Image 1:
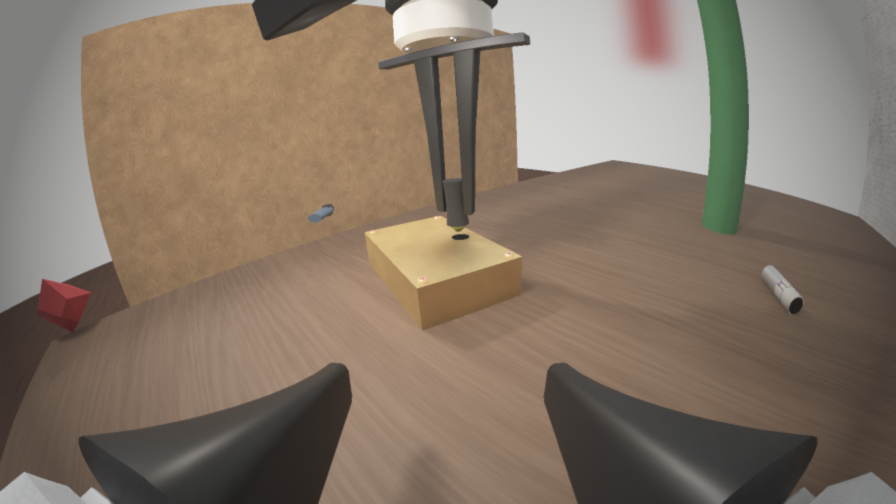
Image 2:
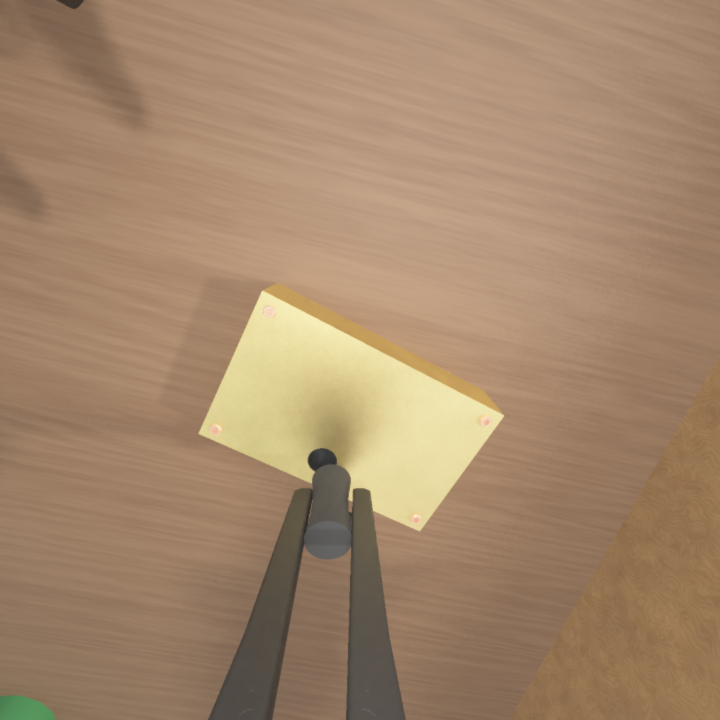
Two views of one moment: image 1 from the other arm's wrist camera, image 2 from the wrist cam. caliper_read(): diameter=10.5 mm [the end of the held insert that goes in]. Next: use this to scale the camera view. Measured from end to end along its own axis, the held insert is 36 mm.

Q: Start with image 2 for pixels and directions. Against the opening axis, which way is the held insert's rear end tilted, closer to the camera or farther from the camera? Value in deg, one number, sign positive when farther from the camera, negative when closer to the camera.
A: 0.0

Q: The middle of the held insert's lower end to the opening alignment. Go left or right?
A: Left

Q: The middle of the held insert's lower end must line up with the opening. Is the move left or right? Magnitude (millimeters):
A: 5 mm left

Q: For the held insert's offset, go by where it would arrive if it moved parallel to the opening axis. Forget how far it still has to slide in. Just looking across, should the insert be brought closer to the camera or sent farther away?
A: closer

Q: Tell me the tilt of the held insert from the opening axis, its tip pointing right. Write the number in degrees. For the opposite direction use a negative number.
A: -2.1

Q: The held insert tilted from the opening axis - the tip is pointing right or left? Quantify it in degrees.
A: 2.1° left
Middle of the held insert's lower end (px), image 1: (458, 230)
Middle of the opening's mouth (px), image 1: (460, 236)
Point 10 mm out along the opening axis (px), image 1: (459, 222)
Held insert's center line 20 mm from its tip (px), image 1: (456, 202)
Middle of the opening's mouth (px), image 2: (322, 461)
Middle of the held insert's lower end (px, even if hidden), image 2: (332, 473)
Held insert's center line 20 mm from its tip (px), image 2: (330, 506)
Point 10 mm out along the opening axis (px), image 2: (319, 475)
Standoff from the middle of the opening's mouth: 2 mm
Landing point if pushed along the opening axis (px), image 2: (332, 469)
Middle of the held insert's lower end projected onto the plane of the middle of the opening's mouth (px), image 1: (458, 234)
